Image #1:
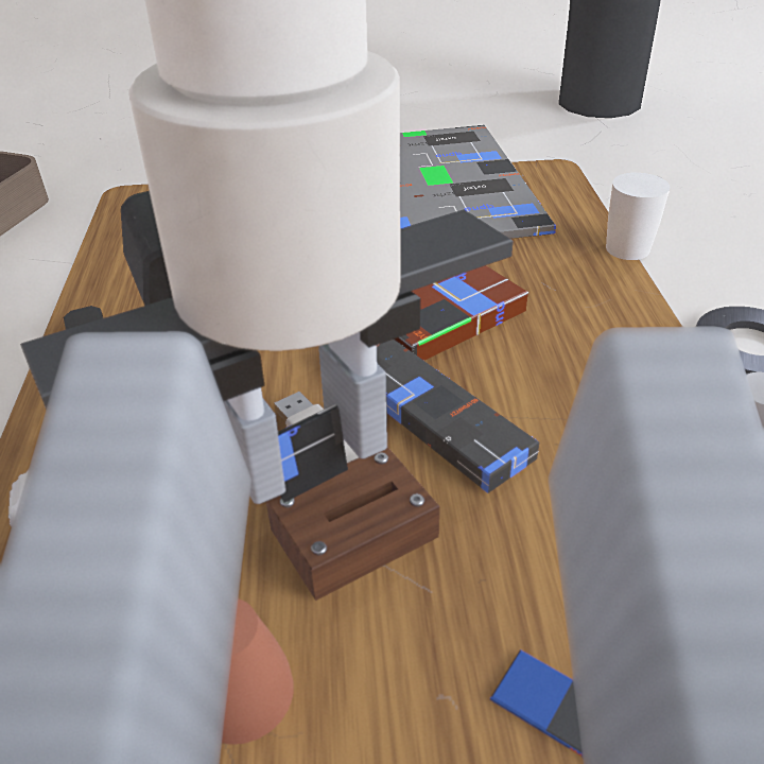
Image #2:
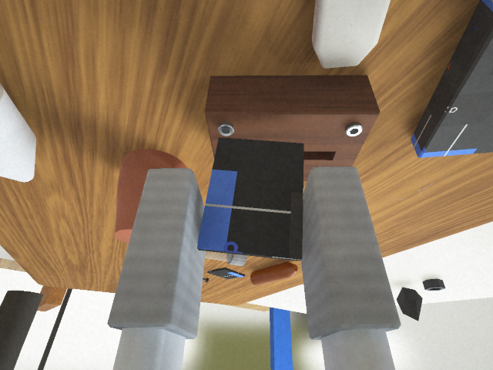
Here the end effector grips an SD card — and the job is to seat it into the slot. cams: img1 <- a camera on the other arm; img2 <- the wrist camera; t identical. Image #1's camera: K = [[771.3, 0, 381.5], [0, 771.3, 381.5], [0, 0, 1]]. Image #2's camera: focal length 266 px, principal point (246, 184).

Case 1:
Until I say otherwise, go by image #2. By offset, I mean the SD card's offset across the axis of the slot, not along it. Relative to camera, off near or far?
Near

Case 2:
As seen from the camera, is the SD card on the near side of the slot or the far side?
near

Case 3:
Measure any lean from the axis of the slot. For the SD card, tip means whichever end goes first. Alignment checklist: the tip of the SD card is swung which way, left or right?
right

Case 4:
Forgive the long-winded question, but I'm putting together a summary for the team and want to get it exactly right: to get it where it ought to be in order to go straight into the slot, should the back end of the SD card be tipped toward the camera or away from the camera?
Toward

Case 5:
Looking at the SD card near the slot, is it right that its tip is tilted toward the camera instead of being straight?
Yes

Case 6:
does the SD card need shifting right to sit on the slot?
yes
